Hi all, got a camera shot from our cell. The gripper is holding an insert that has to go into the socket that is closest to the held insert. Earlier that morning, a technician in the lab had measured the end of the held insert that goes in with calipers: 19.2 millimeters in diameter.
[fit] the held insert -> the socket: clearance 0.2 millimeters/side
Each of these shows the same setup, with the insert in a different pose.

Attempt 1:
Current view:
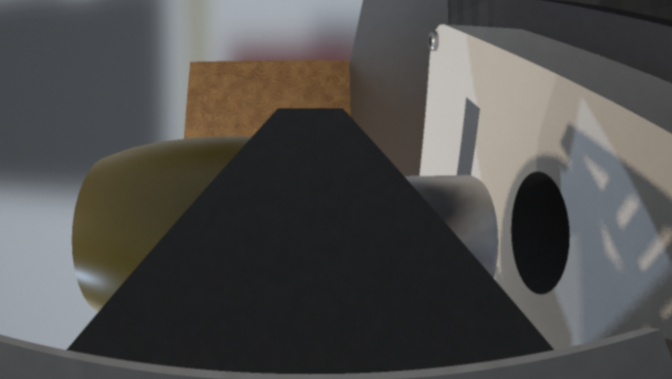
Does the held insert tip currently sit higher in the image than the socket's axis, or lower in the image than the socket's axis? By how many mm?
0.0 mm
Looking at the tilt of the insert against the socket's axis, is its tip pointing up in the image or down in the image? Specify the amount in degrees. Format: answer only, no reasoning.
0°
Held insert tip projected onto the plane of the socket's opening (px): (537, 233)
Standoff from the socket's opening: 11.0 mm

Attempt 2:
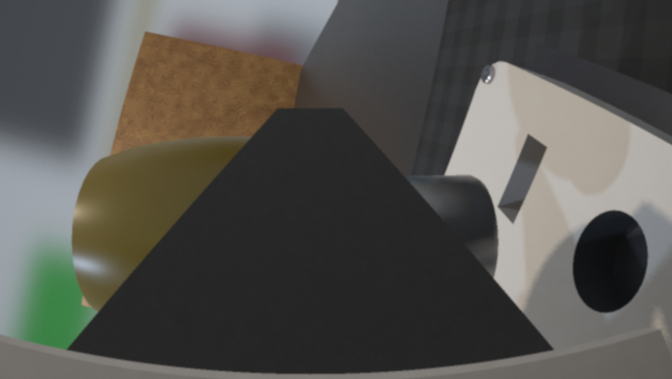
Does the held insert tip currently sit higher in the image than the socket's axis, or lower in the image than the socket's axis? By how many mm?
Higher, 1.8 mm
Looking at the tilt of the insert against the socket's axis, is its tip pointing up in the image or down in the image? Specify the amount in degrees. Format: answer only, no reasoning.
Up, 10°
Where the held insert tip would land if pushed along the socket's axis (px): (609, 252)
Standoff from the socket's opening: 32.5 mm

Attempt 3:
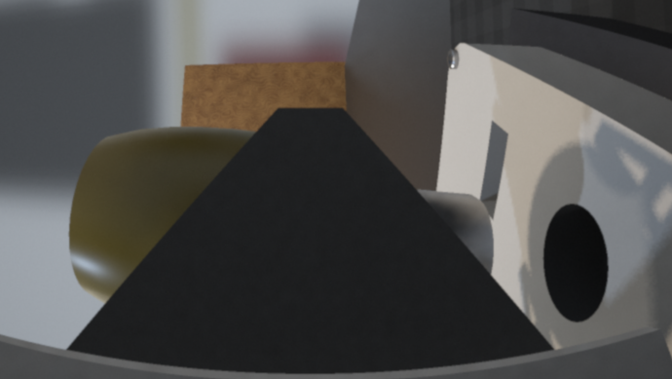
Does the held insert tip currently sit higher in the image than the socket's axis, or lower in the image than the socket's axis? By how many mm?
Higher, 3.2 mm
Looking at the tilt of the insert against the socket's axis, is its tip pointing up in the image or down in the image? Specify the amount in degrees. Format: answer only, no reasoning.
Down, 7°
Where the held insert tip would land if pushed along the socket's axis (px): (564, 245)
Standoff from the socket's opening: 18.1 mm

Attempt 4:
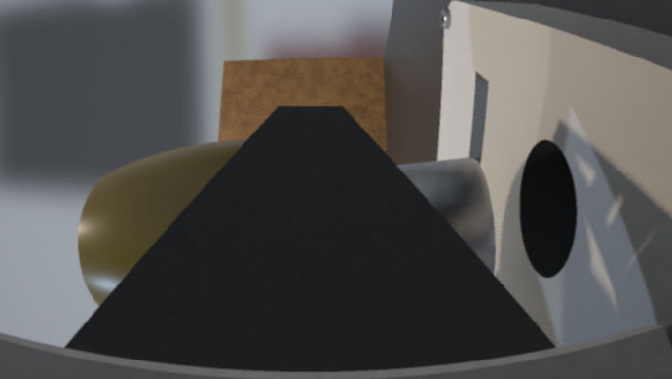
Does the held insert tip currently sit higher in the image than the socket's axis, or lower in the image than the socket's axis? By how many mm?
Lower, 1.7 mm
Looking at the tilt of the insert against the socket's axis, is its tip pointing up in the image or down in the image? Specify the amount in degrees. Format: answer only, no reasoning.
Up, 4°
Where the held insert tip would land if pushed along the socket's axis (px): (541, 221)
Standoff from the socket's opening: 9.6 mm

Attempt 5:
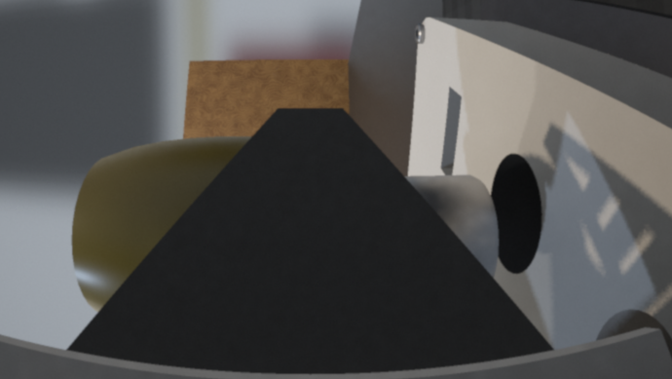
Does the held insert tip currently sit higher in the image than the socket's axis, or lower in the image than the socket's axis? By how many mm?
Lower, 3.4 mm
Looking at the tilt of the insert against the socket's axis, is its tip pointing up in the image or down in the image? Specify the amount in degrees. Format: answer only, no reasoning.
0°
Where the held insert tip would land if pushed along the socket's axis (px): (520, 234)
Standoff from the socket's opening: 8.1 mm
